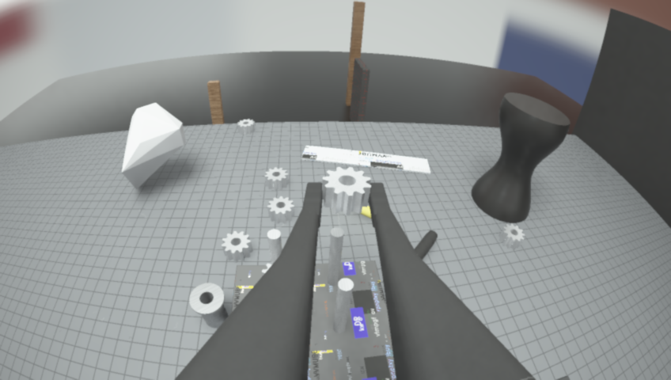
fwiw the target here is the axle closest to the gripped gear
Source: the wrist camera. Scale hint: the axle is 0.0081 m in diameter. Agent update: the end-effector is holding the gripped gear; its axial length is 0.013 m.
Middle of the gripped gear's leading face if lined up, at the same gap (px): (340, 191)
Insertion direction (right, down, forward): [-0.06, 0.80, 0.60]
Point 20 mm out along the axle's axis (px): (339, 207)

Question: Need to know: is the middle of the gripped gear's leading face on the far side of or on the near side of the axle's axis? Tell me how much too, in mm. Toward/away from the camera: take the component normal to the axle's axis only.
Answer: Near side, 7 mm
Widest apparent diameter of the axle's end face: 13 px
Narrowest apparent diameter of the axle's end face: 10 px
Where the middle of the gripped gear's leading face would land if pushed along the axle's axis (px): (340, 241)
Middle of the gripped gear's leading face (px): (344, 200)
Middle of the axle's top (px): (337, 232)
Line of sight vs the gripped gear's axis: 51°
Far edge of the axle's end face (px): (337, 227)
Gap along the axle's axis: 32 mm

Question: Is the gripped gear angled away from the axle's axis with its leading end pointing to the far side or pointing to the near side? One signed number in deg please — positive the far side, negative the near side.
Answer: -1
